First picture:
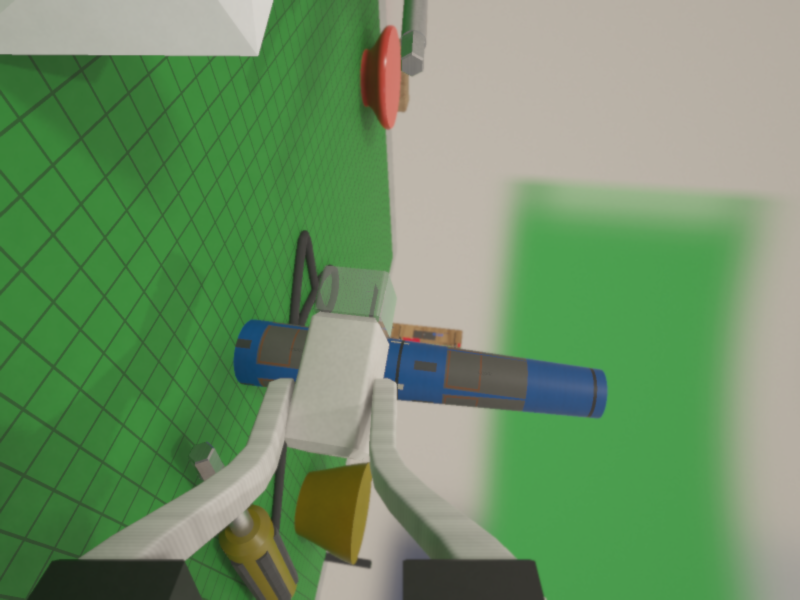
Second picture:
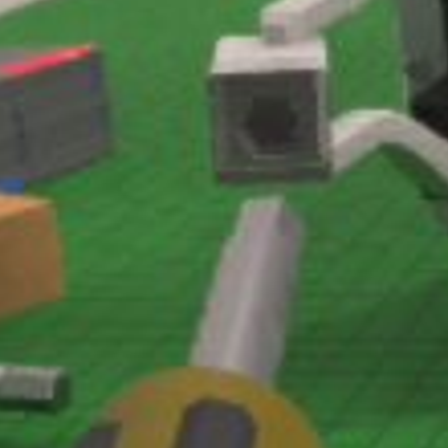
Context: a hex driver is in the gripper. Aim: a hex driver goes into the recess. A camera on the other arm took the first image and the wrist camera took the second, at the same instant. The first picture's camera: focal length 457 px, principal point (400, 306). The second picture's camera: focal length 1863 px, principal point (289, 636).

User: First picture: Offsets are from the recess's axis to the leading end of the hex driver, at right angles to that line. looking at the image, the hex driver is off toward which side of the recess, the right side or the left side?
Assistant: the right side
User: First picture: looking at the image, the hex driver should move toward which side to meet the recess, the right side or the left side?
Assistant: the left side
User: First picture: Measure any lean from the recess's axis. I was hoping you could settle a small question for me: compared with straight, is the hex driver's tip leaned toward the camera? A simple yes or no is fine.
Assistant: Yes
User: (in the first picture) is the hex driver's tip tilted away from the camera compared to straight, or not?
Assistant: no
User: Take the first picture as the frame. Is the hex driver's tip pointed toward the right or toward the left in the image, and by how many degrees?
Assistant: Toward the right, 5°
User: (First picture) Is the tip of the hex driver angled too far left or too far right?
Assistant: Too far right
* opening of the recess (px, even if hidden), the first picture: (362, 283)
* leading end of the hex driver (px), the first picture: (412, 65)
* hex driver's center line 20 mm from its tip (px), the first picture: (414, 21)
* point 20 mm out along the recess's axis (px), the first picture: (377, 209)
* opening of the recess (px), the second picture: (270, 127)
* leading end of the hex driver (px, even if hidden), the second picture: (268, 228)
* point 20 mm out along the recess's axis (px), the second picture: (270, 155)
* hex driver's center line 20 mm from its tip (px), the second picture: (249, 305)
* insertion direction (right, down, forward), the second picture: [0.00, -0.42, 0.91]
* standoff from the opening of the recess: 67.0 mm
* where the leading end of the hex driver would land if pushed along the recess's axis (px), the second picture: (271, 116)
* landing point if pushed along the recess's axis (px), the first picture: (368, 283)
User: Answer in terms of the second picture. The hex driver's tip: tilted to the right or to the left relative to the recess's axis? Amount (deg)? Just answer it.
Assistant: 5° right
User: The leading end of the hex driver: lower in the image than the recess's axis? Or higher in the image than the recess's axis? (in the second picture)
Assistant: higher
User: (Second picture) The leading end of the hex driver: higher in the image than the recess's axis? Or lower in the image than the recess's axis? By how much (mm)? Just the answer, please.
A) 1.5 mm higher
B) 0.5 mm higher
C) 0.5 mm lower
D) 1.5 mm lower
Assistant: A
